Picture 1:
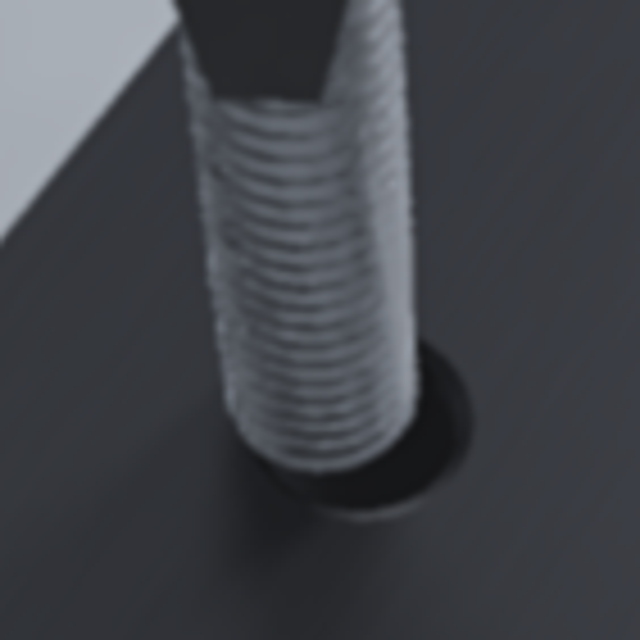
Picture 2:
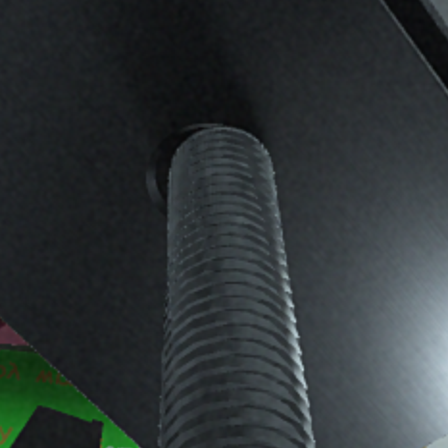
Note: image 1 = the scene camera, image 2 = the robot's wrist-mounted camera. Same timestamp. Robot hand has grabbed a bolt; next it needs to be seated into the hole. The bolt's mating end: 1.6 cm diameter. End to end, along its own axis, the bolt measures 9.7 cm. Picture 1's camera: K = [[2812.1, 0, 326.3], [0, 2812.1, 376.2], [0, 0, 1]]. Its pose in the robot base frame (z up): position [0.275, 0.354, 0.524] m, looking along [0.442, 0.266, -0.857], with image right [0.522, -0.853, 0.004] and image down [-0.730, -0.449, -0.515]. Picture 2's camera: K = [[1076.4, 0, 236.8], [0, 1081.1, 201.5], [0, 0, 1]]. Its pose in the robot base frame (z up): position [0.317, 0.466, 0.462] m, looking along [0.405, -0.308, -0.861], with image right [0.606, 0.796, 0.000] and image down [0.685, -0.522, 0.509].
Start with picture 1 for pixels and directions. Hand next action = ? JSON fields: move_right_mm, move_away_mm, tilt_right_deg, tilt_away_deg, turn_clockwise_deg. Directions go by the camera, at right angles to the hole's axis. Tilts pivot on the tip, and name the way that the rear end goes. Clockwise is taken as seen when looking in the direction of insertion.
{"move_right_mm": 3.4, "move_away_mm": -0.8, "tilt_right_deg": 3, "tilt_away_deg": -1, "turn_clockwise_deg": 0}
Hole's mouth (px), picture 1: (360, 419)
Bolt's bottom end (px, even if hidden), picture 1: (321, 395)
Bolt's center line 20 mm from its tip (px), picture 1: (310, 261)
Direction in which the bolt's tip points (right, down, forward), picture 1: [0.04, 0.53, 0.84]
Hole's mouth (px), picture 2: (208, 179)
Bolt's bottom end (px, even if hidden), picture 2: (221, 171)
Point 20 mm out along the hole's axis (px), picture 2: (205, 250)
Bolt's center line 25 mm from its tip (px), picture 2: (226, 257)
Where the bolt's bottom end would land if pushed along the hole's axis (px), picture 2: (221, 163)
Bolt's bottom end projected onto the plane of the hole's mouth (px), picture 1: (321, 410)
